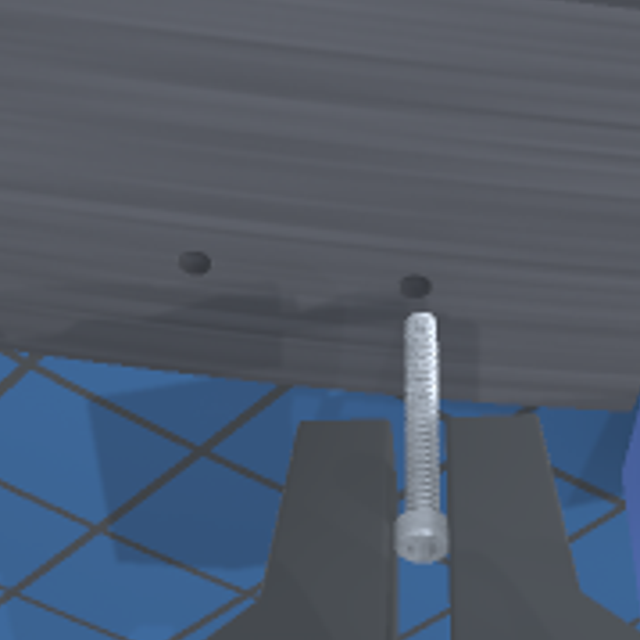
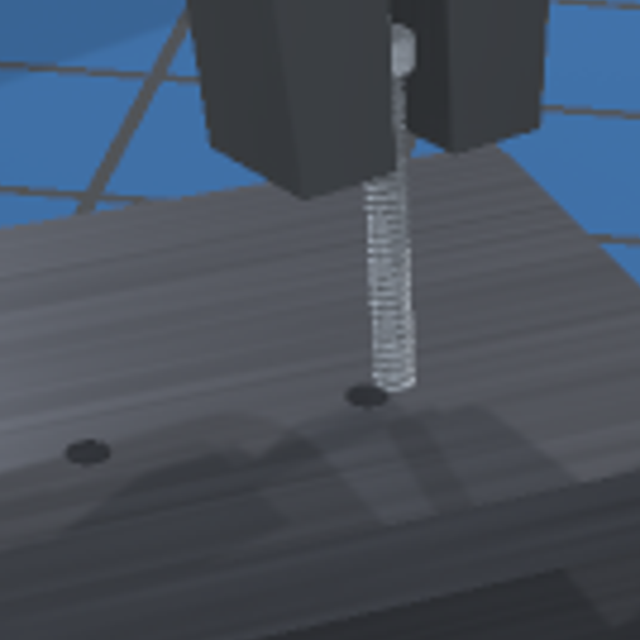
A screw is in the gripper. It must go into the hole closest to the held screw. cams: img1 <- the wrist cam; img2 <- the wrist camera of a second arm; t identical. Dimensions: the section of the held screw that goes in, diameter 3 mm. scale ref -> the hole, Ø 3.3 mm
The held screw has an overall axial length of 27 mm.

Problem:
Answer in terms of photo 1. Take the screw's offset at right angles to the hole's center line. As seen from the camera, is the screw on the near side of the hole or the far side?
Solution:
far
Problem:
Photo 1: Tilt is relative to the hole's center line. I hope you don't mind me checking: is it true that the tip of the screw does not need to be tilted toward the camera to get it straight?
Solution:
No
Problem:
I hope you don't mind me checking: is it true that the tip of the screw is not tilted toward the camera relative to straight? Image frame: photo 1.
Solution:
Yes
